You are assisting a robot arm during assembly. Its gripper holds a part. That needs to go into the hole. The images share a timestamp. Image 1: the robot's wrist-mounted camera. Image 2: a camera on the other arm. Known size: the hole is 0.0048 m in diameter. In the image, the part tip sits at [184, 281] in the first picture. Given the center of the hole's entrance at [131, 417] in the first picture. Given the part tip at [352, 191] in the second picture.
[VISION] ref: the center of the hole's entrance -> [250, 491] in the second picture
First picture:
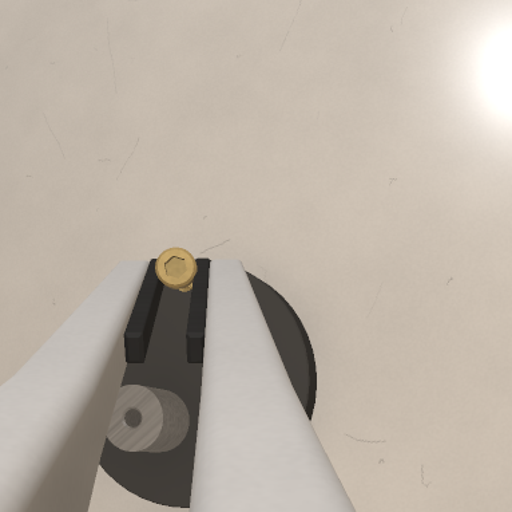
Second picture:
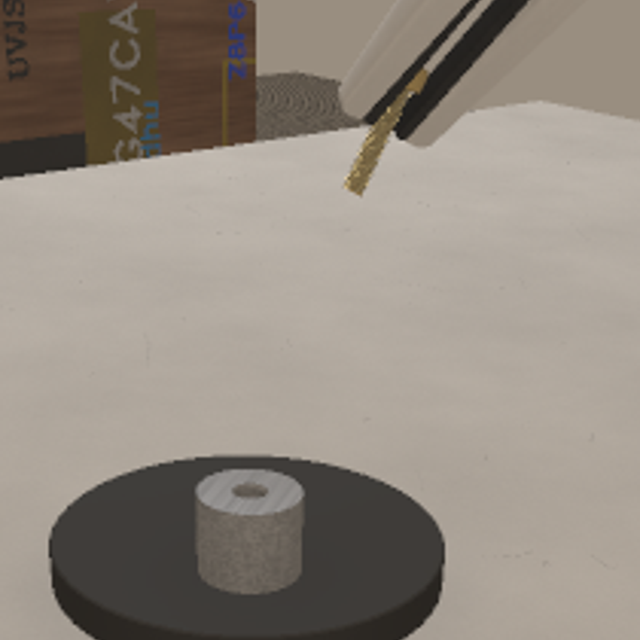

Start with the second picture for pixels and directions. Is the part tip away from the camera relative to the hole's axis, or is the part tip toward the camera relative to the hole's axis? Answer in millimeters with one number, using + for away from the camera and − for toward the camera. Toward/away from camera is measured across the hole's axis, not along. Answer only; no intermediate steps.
37.9

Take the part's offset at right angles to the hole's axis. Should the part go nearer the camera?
Yes

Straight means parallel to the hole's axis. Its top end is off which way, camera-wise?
Away from the camera.

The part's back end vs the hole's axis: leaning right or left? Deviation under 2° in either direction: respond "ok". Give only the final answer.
Right

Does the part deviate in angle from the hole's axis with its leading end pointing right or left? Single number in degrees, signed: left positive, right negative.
23.9
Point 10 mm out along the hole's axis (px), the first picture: [109, 415]
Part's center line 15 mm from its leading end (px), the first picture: [179, 272]
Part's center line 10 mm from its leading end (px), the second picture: [378, 135]
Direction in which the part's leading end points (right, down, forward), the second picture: [-0.46, 0.81, 0.38]
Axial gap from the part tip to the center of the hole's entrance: 39.3 mm
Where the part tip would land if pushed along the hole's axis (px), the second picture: [343, 406]
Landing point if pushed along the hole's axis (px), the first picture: [259, 317]
